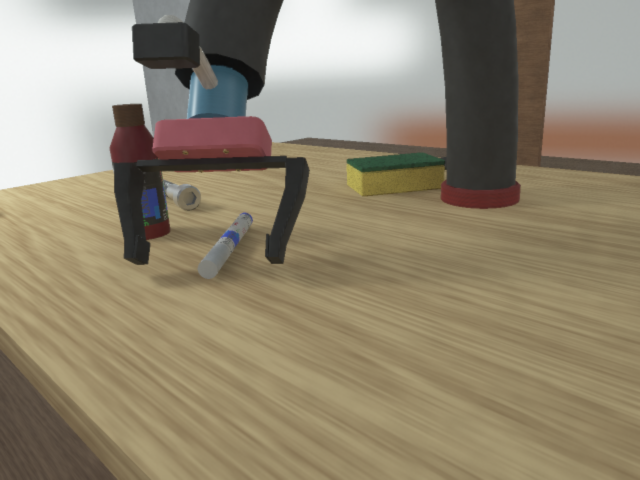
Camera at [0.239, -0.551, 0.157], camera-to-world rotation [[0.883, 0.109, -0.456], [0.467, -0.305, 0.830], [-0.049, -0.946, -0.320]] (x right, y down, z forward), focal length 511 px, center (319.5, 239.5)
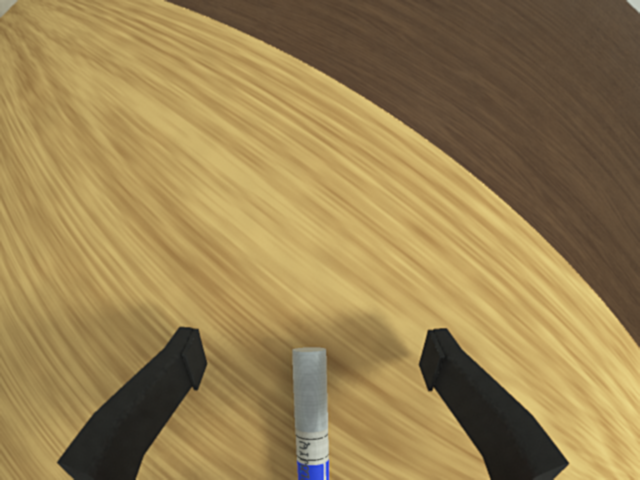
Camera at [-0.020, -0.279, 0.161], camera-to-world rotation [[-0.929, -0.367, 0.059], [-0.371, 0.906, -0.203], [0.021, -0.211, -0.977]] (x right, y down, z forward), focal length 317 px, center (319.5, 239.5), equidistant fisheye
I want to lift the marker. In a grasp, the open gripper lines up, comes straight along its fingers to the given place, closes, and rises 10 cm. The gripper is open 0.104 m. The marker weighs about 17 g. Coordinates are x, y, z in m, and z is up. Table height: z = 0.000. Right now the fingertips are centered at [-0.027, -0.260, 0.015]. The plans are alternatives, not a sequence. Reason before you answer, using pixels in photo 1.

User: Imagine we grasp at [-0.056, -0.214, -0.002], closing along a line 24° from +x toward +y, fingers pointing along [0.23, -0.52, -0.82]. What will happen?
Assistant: Open fingertips: [159, 259] and [271, 256]
Their height above the table: -0.002 m
Way in: a finger hits the bottle at [142, 107].
Answer: A finger hits the bottle on the way in.

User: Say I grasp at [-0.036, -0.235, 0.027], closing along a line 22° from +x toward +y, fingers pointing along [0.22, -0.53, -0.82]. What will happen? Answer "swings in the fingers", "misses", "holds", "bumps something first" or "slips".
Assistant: Open fingertips: [154, 238] and [274, 236]
Their height above the table: 0.027 m
Way in: clear.
Between the pads: nothing. They close 0.005 m short of it.
Answer: misses

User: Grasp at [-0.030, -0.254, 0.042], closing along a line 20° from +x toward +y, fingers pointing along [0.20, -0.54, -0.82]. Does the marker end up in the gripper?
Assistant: Open fingertips: [140, 227] and [265, 226]
Their height above the table: 0.042 m
Way in: clear.
Between the pads: nothing. They close 0.024 m short of it.
Answer: No.

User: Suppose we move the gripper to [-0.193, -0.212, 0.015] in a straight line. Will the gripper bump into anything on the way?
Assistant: Path of the gripper's tip: [204, 261] to [108, 224]
Height above the table: 0.015 m to 0.015 m
After 0.051 m, the body of the gripper hits the bottle at [146, 146].
Answer: Yes
